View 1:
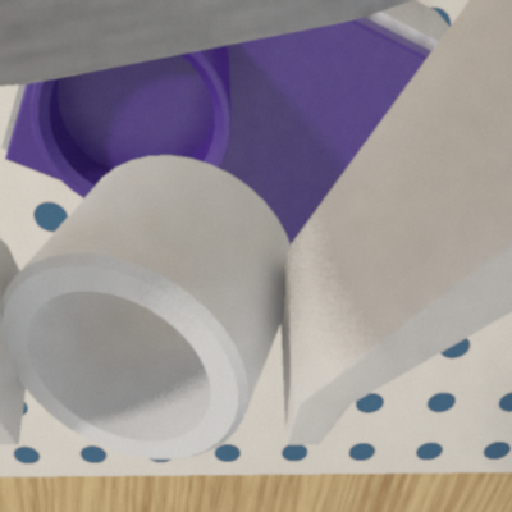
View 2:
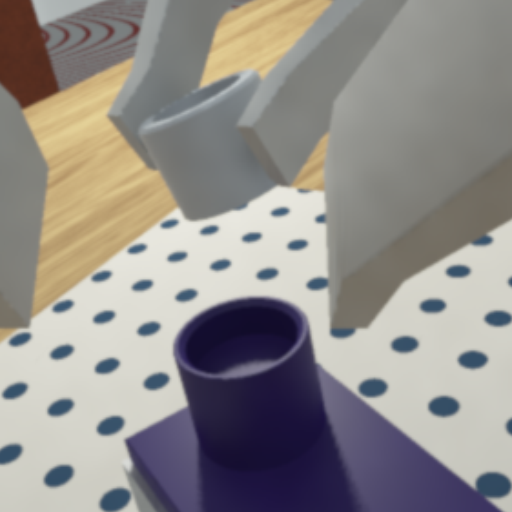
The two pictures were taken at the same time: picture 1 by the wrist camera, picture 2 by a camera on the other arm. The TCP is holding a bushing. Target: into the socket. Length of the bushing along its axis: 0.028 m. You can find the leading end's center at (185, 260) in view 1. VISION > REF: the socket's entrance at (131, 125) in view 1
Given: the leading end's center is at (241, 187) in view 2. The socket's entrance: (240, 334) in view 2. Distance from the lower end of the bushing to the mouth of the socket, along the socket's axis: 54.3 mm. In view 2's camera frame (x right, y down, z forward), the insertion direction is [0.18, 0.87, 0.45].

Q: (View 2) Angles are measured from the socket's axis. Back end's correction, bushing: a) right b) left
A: a

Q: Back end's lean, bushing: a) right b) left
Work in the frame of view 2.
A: b

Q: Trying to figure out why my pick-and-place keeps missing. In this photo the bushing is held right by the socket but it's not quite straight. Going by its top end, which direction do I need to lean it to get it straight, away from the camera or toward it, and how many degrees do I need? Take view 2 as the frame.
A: Toward the camera, 10°

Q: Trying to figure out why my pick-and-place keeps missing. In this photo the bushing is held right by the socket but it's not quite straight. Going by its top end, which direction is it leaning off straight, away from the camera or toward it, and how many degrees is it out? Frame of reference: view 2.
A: Away from the camera, 10°

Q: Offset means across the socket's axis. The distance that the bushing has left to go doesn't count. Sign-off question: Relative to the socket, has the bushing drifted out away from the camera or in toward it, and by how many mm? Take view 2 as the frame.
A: In toward the camera, 9.2 mm

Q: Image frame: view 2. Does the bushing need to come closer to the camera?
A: No.

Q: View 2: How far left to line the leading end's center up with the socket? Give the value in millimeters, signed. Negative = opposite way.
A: +10.1
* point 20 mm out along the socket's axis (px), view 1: (122, 165)
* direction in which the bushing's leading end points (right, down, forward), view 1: [0.30, -0.63, 0.71]
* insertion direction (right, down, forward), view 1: [0.00, -0.63, 0.78]
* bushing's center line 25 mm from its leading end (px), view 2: (200, 107)
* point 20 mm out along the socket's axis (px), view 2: (227, 281)
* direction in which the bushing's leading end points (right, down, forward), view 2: [0.44, 0.85, 0.28]
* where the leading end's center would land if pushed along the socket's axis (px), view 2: (275, 343)
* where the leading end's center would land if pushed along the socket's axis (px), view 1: (193, 126)

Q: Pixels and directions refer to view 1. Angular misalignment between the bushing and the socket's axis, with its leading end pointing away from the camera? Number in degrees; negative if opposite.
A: -6

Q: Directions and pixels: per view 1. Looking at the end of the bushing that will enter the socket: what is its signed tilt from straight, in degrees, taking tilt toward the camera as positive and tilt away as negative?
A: 6°
